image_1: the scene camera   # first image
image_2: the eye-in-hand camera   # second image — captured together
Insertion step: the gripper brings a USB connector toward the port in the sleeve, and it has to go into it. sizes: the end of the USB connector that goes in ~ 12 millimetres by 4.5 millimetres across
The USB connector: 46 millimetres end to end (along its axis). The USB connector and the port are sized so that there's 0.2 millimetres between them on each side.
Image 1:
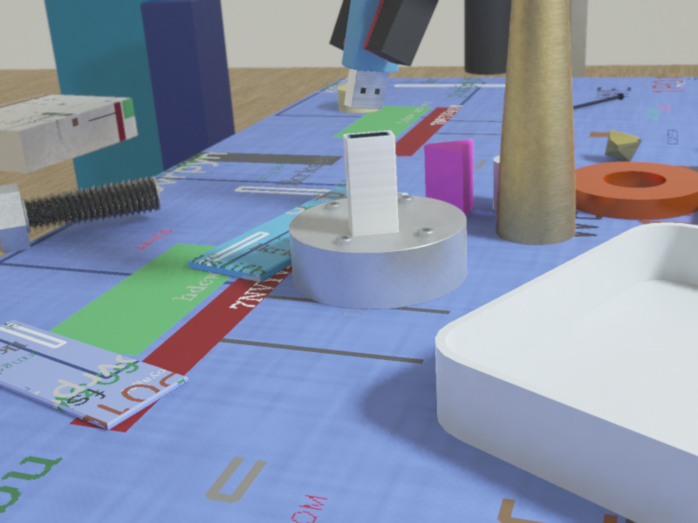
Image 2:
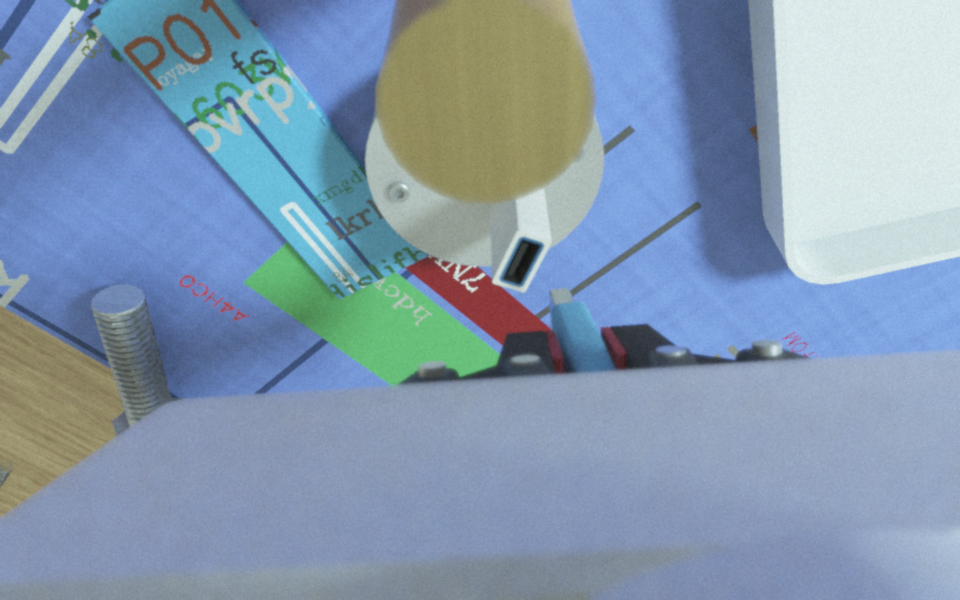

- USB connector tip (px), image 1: [363, 107]
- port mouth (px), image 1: [368, 135]
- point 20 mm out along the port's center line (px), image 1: [365, 73]
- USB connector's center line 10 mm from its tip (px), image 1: [368, 75]
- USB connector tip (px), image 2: [559, 311]
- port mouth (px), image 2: [521, 262]
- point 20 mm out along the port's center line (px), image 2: [526, 317]
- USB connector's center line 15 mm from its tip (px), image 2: [572, 345]
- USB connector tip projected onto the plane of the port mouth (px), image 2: [555, 282]
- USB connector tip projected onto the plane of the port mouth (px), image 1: [365, 142]

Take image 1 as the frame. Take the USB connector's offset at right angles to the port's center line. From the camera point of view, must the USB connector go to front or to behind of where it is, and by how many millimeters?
To behind, 10.0 mm

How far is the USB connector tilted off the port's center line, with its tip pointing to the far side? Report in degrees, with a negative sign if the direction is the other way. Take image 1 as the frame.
-1.4

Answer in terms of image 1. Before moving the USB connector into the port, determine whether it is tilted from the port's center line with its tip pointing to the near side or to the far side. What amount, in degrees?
near side, 1.4°

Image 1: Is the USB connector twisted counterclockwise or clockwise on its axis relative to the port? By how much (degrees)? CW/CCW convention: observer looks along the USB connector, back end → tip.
counterclockwise, 25.6°

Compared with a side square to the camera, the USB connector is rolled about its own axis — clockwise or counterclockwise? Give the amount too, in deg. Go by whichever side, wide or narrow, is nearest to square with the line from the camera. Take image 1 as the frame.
counterclockwise, 34.7°

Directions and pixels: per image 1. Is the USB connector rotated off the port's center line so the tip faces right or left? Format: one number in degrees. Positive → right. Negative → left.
-12.2

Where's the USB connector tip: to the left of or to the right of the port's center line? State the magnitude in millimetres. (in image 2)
right, 7.4 mm
